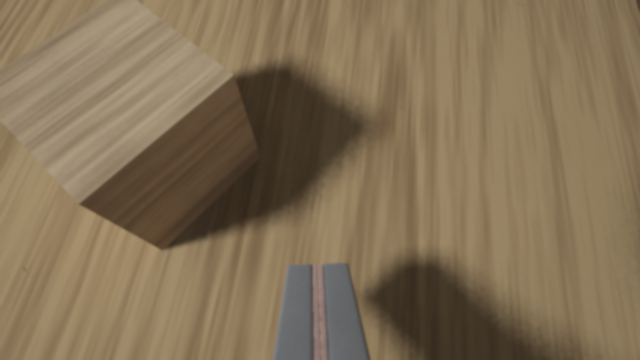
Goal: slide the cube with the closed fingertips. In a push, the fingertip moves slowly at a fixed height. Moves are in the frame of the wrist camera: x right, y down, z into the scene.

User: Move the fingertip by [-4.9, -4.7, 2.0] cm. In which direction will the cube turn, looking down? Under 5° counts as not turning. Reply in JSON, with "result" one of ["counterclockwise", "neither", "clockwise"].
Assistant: {"result": "counterclockwise"}

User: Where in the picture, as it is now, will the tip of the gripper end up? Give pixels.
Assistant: [171, 128]
